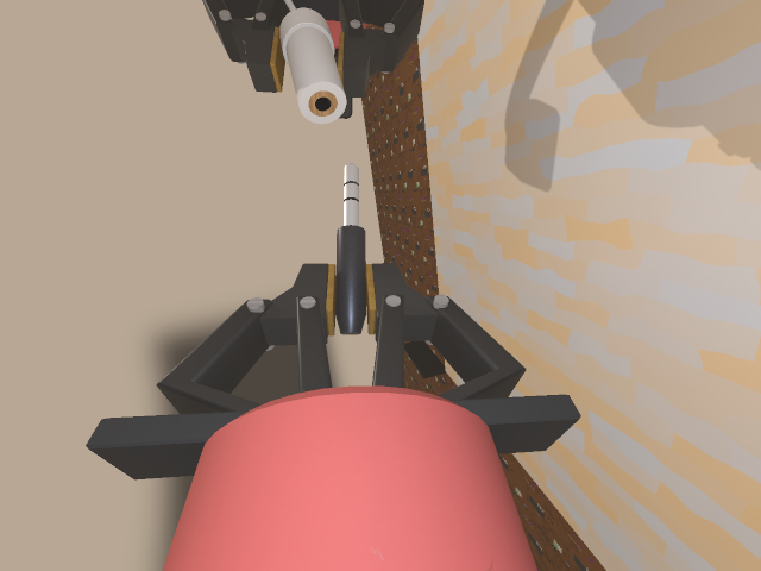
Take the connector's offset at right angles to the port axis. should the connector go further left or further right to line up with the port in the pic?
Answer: further left
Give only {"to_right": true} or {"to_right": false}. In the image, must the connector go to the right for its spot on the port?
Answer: {"to_right": false}
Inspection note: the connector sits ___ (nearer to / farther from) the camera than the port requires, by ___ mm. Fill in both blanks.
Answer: Farther from, 8.1 mm
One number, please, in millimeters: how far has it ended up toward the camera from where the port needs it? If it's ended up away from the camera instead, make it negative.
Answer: -8.1 mm
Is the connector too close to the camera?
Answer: No.
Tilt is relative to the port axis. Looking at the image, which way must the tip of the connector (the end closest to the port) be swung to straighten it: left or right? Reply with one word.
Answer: left
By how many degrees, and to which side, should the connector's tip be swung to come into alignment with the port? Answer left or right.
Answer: 13 degrees, left
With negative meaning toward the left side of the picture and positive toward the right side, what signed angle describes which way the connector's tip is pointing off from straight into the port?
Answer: +13°
